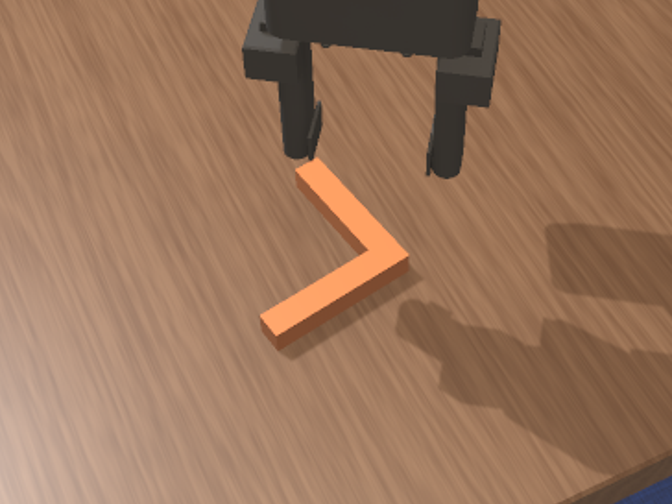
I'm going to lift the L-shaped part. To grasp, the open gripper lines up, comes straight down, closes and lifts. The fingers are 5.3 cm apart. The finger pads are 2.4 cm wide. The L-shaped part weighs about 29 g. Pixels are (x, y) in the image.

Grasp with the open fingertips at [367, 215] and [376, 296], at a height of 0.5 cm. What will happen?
A finger hits the L-shaped part on the way in.
